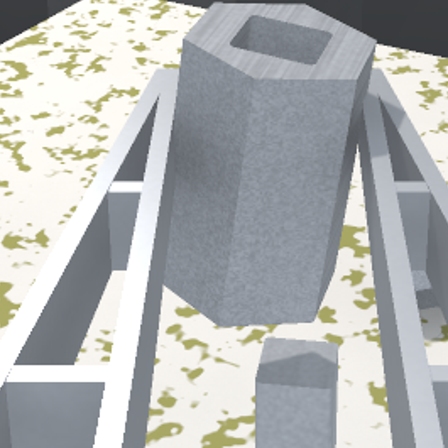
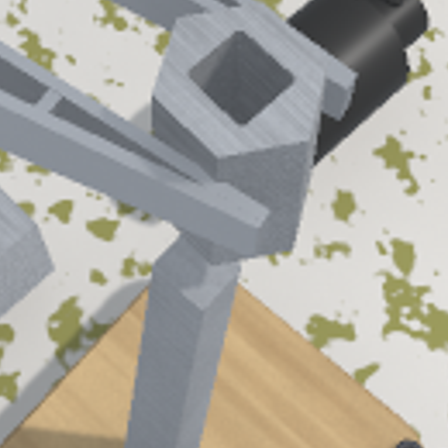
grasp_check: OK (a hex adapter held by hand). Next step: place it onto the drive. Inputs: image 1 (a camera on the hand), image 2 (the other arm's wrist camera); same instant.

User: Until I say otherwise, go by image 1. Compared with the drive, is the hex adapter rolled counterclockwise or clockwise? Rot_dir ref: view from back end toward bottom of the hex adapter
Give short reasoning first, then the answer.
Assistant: Across its bottom, its midline runs from (169, 256) to (324, 297)
Matched to the drive, that would run from (167, 261) to (325, 292)
So it's rolled about 7° clockwise
=> Clockwise
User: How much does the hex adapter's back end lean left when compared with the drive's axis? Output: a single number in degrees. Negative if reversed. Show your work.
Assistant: Bottom at (246, 276)
30 mm back along its center line: (279, 55)
If it were straight, that would be at (244, 50)
The difference has a component of 34.9 px right
At about 8.87 px/mm, that's 34.9 / 8.87 = 3.9 mm
Its back end leans asin(3.9 / 30) = 7° that way, so its bottom points left
=> -7
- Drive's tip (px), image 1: (297, 362)
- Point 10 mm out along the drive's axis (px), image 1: (298, 294)
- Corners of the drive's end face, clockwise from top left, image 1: (265, 336), (339, 343), (332, 389), (254, 382)
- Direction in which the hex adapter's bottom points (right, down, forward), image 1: [-0.13, 0.90, 0.41]
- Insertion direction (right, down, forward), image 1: [0.00, 0.92, 0.39]
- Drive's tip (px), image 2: (197, 266)
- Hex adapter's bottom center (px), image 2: (232, 191)
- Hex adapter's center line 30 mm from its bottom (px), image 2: (240, 84)
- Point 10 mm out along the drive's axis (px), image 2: (204, 229)
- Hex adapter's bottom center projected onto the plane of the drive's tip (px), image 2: (223, 235)
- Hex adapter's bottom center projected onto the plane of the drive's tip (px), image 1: (246, 358)
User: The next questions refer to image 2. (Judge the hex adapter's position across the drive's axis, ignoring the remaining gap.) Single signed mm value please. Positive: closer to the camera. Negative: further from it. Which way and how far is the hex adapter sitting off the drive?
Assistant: -5.8
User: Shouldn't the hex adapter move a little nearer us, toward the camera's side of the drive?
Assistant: Yes
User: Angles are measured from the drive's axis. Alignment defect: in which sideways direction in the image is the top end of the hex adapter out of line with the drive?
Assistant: Left
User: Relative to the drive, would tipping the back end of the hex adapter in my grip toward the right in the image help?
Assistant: Yes
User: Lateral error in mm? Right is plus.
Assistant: 2.8 mm
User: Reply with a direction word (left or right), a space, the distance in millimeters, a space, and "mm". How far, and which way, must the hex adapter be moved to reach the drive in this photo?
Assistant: left 2.8 mm
